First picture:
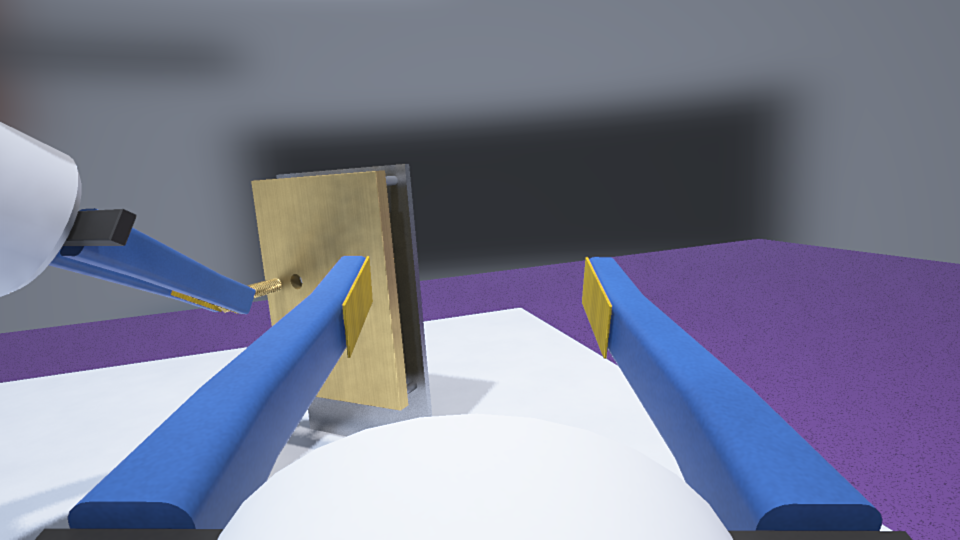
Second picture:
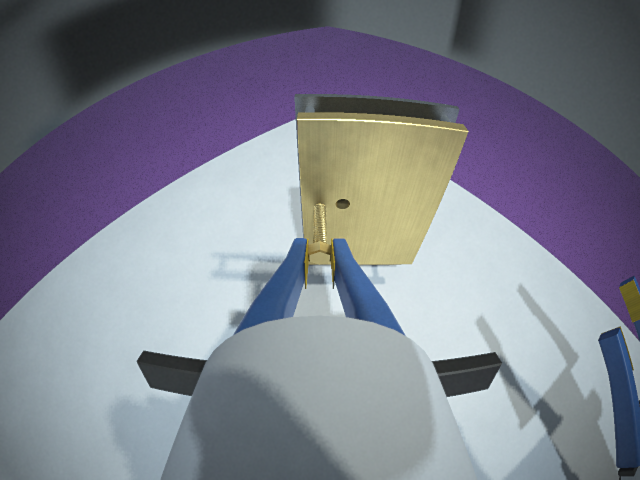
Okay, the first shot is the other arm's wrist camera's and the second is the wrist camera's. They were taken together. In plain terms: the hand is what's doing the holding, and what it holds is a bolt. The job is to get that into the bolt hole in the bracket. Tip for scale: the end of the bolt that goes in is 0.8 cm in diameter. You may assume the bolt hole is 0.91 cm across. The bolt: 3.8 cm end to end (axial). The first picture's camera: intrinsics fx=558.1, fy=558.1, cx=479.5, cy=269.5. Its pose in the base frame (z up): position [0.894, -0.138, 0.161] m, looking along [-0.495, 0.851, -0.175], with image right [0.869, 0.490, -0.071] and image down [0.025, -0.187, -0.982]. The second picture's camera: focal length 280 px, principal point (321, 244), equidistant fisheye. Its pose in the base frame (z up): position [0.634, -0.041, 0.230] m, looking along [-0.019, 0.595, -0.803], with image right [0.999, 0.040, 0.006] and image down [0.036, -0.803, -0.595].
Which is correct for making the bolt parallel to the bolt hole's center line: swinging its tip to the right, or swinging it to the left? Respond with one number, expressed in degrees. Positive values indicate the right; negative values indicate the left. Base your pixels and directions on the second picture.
0

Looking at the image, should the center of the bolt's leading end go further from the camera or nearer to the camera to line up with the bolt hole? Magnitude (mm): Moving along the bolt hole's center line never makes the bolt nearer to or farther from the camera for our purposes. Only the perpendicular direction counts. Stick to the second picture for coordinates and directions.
1.0 mm nearer

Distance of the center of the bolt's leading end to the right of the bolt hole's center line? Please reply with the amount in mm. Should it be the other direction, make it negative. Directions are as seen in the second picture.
-14.3
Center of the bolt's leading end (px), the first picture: (277, 284)
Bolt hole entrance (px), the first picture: (296, 281)
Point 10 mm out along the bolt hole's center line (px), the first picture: (283, 285)
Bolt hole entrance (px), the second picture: (342, 204)
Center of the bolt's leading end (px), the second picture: (320, 207)
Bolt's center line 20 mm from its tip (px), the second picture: (319, 232)
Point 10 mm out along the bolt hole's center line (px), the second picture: (343, 215)
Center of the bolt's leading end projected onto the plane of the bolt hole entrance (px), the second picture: (320, 206)
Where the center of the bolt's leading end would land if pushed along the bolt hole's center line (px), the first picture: (279, 284)
